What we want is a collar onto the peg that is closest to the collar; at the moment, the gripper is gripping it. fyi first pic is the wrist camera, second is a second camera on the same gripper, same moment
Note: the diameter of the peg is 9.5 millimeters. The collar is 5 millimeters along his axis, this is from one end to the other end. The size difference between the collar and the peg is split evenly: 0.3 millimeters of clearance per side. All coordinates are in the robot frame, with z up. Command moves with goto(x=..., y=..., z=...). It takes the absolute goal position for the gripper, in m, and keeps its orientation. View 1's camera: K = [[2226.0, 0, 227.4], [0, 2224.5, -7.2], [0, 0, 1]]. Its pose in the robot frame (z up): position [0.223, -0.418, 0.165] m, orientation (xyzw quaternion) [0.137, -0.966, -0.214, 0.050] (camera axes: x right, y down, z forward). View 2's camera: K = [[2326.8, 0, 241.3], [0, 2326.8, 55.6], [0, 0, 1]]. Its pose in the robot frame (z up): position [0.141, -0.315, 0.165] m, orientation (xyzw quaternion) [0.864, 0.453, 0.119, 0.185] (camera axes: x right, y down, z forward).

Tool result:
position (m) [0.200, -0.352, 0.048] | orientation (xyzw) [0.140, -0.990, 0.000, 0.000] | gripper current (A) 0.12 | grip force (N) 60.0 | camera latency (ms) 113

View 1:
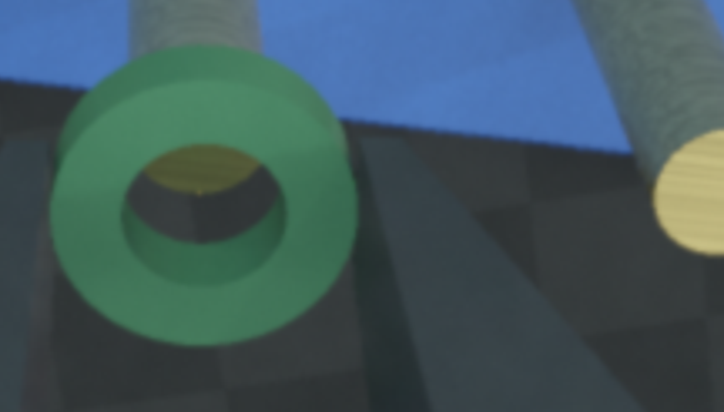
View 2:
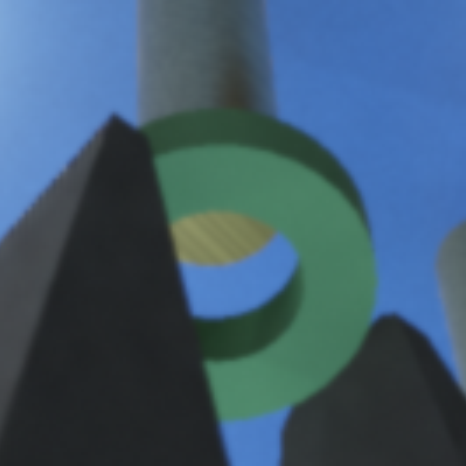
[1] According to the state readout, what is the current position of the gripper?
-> [0.200, -0.352, 0.048]
